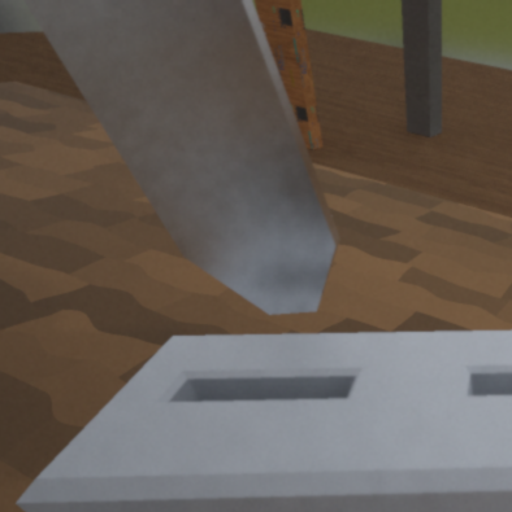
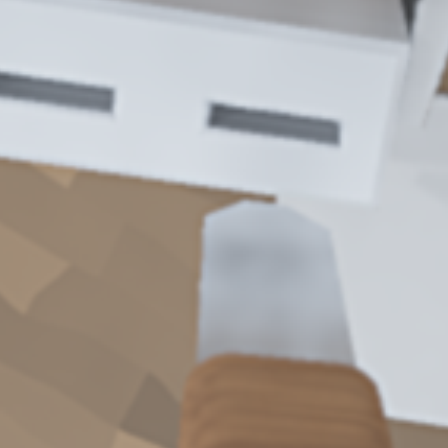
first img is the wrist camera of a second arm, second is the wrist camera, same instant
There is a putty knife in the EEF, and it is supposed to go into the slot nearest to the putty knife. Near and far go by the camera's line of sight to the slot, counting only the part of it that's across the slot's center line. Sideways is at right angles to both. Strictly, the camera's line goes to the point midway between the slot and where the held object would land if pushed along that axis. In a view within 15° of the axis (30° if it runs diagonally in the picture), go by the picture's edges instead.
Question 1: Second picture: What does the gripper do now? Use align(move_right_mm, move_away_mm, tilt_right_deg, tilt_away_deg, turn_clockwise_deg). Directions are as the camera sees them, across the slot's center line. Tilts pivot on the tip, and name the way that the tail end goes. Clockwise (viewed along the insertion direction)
align(0.1, -9.6, -4, 3, 0)
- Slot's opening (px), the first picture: (263, 384)
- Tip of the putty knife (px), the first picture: (294, 311)
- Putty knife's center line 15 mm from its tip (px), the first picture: (229, 179)
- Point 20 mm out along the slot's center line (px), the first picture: (165, 180)
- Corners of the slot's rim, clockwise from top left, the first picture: (184, 374), (355, 371), (345, 394), (165, 397)
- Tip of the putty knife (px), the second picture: (265, 206)
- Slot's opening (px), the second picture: (275, 126)
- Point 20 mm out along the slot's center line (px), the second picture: (268, 186)
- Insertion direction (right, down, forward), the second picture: [0.03, -0.58, 0.82]
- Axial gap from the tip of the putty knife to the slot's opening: 1.9 mm
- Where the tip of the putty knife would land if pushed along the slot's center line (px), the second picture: (266, 200)
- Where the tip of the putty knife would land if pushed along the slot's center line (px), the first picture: (299, 324)

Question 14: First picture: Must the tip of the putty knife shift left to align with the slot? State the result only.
Yes

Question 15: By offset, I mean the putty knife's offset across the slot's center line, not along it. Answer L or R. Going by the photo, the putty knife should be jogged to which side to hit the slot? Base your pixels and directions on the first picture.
L
